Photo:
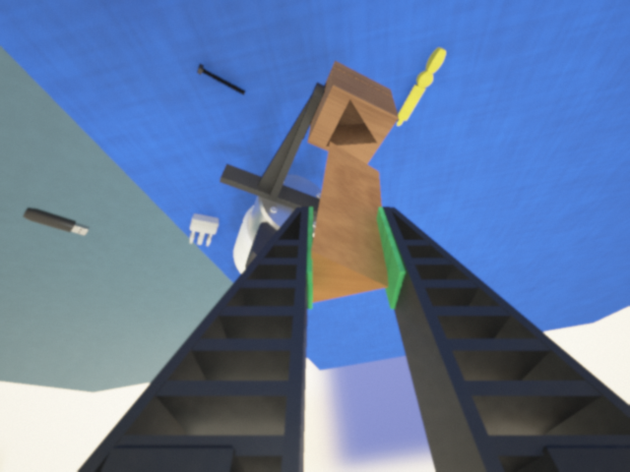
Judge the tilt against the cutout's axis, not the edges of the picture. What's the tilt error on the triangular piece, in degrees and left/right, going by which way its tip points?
2.2° right

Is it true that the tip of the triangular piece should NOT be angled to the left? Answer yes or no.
no

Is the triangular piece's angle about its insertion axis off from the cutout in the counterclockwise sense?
Yes.

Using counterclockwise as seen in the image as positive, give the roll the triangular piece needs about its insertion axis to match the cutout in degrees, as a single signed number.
-23.5

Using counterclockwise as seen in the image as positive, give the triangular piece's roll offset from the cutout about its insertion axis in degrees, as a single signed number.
23.5

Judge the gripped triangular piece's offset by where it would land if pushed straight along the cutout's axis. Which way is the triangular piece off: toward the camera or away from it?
Away from the camera, 4.3 mm.

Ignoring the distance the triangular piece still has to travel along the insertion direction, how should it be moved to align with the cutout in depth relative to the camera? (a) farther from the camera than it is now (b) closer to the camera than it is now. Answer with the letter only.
b

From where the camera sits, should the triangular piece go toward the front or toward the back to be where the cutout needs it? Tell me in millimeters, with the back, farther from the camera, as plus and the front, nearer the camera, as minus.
-4.3 mm

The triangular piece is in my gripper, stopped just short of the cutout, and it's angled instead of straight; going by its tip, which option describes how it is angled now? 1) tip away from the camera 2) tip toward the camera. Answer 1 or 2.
1

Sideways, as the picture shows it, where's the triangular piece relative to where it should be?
Too far left

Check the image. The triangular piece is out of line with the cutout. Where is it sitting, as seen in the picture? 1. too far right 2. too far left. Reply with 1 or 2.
2
